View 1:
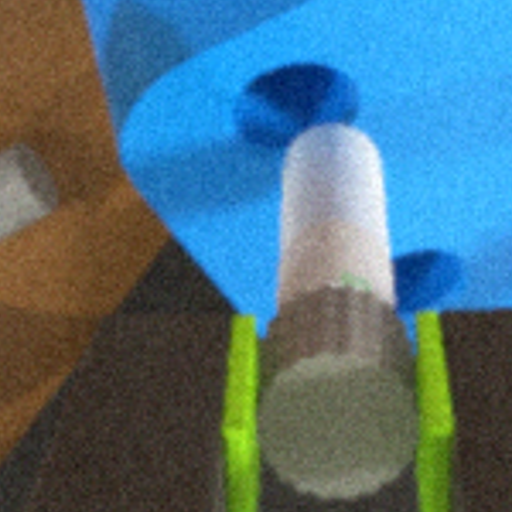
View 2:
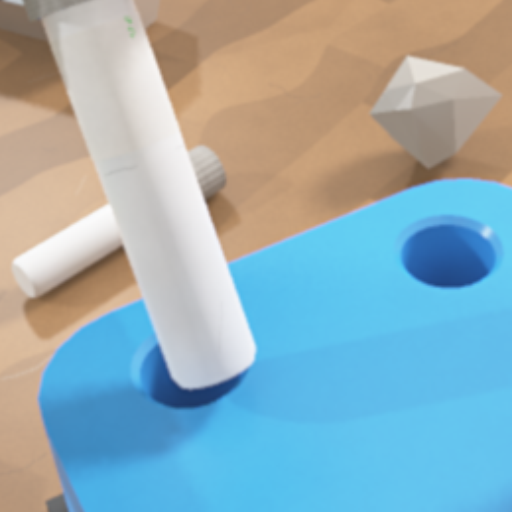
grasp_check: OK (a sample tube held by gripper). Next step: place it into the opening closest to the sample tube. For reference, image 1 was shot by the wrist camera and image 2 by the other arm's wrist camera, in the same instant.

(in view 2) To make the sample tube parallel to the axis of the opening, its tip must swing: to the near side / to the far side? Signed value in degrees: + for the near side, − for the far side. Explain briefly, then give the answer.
If it were straight, the sample tube would be seen about 43° from end-on
It's seen about 73° from end-on
Its tail end leans 73 - 43 = 30° to the far side, so its tip points to the near side
Final answer: -30
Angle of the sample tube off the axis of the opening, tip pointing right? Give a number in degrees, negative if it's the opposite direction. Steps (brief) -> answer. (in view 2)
Tip at (216, 370)
30 mm back along its center line: (117, 92)
If it were straight, that would be at (180, 133)
The difference has a component of 56.8 px left
At about 10.91 px/mm, that's 56.8 / 10.91 = 5.2 mm
Its tail end leans asin(5.2 / 30) = 10° that way, so its tip points right
Final answer: 10
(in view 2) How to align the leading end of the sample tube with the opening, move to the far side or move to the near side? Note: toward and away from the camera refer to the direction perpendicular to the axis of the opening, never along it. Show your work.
View 2: tip at (216, 370), opening at (190, 362)
View 1: tip at (332, 166), opening at (292, 112)
Let g be the gap along the axis, d the offset away from view 2's camera, and s the offset to the right in view 2
s ≈ 2.6 mm
In view 2 it looks -1.2 mm out along the axis: 0.69 g + 0.73 d - 0.01 s = -1.2
In view 1 it looks 5.8 mm out along the axis: 0.75 g - 0.66 d + 0.08 s = 5.8
Solving: g = 3.3 mm, d = -4.7 mm
Final answer: Far side
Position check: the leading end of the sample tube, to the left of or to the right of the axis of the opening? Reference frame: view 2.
Right
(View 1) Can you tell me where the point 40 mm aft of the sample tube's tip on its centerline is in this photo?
(336, 359)
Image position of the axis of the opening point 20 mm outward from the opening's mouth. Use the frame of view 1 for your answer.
(347, 280)
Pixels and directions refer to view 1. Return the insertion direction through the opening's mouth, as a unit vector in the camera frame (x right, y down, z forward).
[-0.24, -0.74, 0.63]
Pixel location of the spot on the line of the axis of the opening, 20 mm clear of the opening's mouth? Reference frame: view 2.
(165, 220)
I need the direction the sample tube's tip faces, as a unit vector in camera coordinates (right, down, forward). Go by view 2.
[0.31, 0.94, 0.15]
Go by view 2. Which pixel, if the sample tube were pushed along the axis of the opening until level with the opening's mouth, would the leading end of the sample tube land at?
(220, 391)
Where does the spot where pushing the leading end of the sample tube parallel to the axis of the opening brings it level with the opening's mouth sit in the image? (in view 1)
(323, 140)
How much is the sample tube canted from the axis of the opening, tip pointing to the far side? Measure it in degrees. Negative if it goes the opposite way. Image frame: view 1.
31
